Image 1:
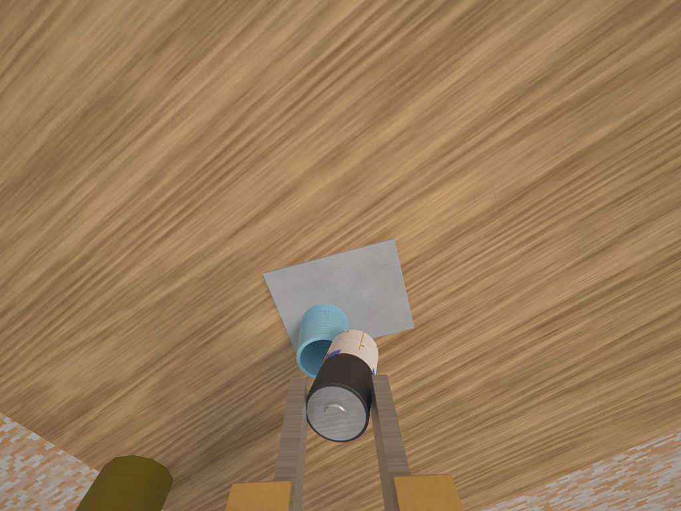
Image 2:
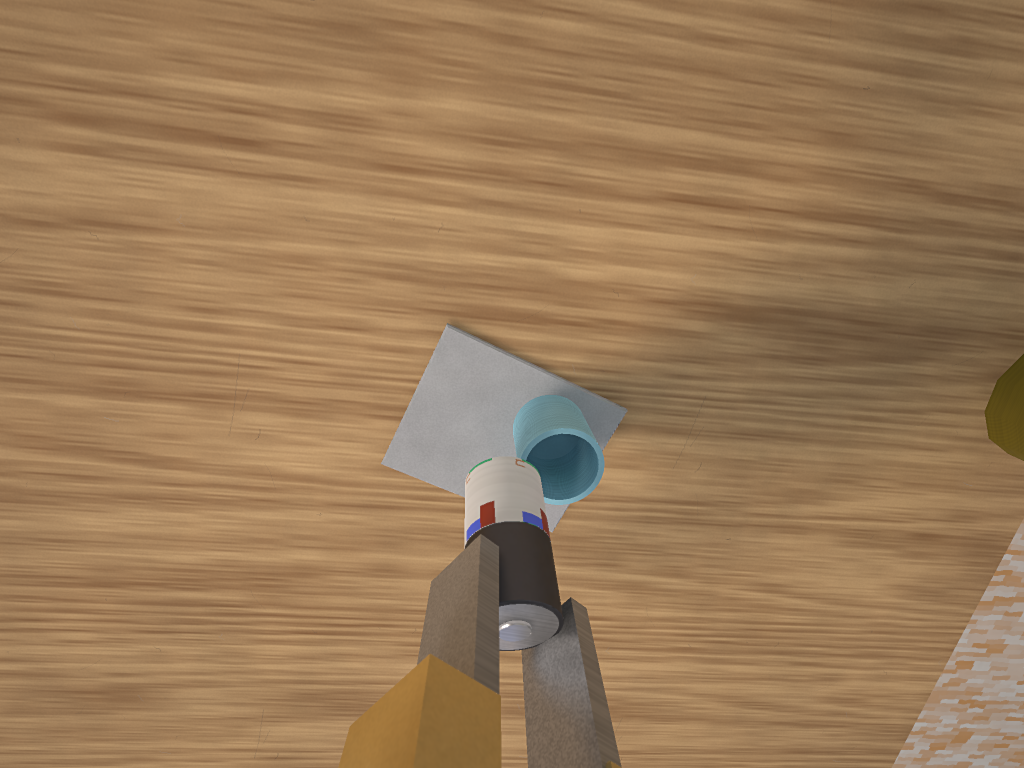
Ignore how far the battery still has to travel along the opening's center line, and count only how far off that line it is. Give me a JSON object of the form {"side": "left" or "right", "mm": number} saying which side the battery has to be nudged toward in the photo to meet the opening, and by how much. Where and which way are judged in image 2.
{"side": "right", "mm": 21.6}
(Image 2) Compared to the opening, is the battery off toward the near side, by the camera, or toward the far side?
Toward the near side, 5.5 mm.
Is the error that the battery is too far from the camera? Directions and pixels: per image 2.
No
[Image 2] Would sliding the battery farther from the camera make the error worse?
No
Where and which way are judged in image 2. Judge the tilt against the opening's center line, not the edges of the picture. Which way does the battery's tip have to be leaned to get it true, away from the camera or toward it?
Away
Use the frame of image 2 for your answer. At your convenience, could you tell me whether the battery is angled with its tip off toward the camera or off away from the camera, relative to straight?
Toward
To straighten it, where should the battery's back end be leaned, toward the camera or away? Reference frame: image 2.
It should be leaned toward the camera.
